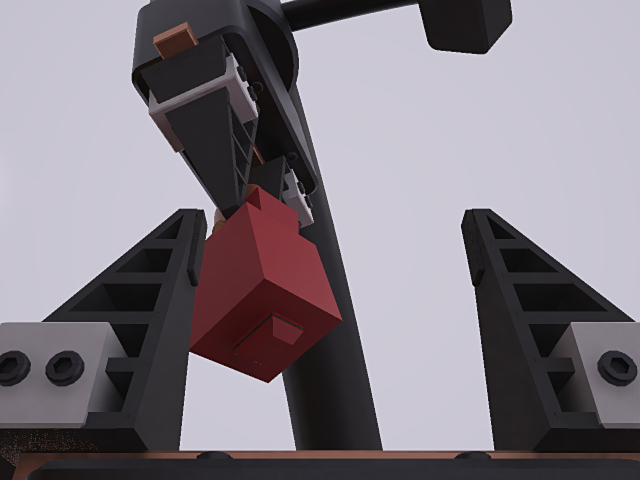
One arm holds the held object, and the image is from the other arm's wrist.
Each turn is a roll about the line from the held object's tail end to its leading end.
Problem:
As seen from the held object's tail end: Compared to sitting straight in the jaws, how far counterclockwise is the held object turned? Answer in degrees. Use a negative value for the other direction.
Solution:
-23.6
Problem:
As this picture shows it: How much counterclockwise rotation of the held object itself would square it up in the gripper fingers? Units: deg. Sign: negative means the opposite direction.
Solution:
-23.6
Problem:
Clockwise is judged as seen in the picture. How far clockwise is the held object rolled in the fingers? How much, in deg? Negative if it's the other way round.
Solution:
-23.6
